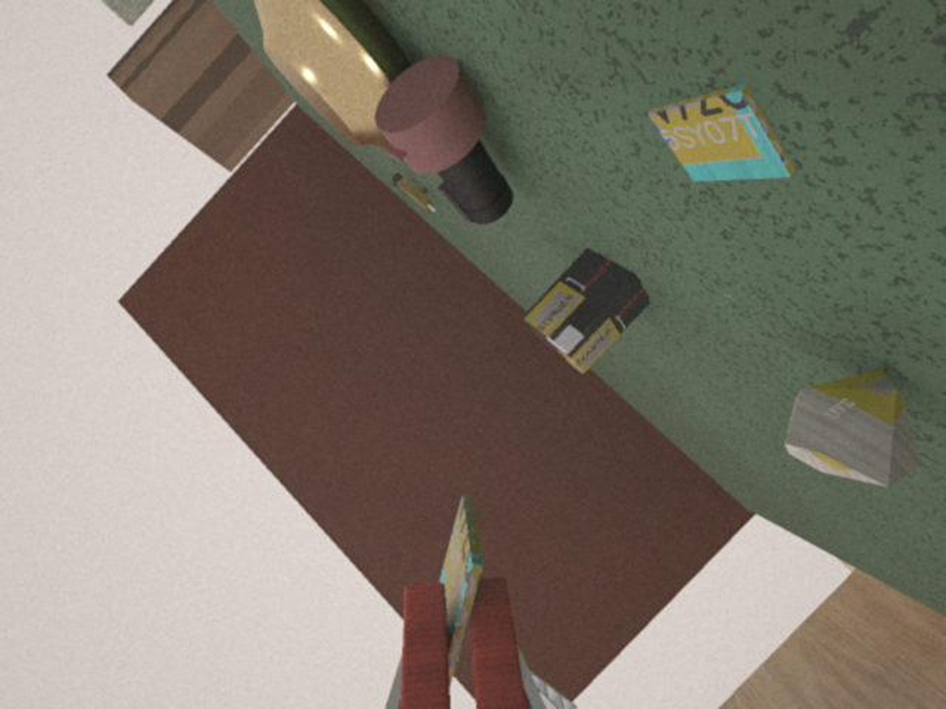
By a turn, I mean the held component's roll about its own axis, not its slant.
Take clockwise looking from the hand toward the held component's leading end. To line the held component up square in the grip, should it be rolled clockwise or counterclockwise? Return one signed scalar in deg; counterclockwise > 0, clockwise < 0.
+18
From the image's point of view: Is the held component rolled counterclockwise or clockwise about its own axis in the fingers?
clockwise
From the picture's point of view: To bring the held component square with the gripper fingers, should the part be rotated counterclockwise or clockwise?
counterclockwise
